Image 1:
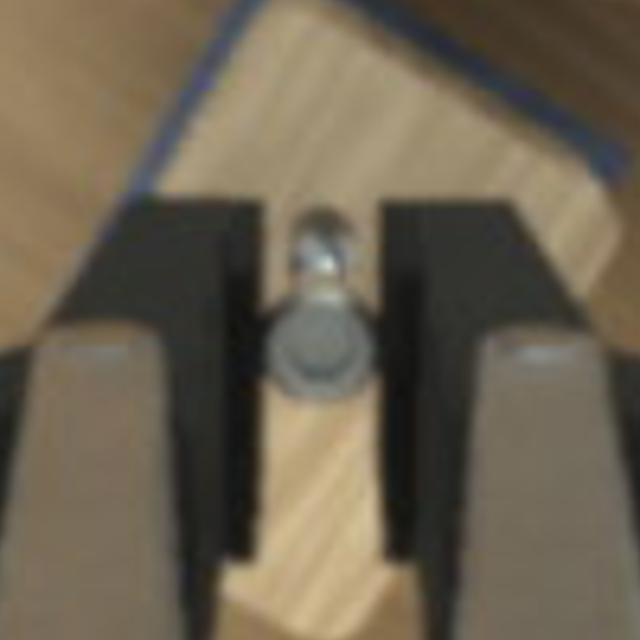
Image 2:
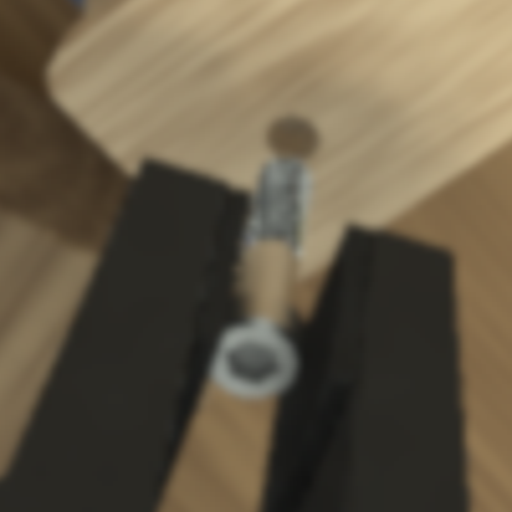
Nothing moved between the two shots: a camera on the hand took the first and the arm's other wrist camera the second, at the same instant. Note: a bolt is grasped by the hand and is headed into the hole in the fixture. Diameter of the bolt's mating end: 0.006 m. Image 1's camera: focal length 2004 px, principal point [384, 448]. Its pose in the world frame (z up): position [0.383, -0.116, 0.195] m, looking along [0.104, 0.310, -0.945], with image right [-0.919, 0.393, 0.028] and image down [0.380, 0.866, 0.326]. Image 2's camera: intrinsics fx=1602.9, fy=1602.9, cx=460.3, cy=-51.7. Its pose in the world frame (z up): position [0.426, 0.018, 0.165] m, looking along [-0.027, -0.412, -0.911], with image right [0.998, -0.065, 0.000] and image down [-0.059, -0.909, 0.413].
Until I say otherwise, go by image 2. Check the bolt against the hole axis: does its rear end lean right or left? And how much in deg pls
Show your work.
Leading end at [285, 178]
30 mm back along its center line: [253, 353]
If it were straight, that would be at [253, 353]
The difference has a component of 0.0 px right
At about 10.77 px/mm, that's 0.0 / 10.77 = 0.0 mm
Its rear end leans asin(0.0 / 30) = 0° that way
Answer: 0 degrees
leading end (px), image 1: [321, 256]
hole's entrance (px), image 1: [321, 237]
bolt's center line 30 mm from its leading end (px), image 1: [320, 346]
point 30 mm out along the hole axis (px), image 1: [321, 320]
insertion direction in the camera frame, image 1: [-0.03, -0.33, 0.95]
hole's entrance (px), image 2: [293, 139]
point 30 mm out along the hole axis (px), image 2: [263, 299]
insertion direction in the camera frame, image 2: [0.00, -0.41, 0.91]
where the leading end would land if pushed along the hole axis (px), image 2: [292, 140]
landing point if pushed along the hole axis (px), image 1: [321, 236]

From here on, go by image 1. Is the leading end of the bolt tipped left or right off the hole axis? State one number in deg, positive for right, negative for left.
0
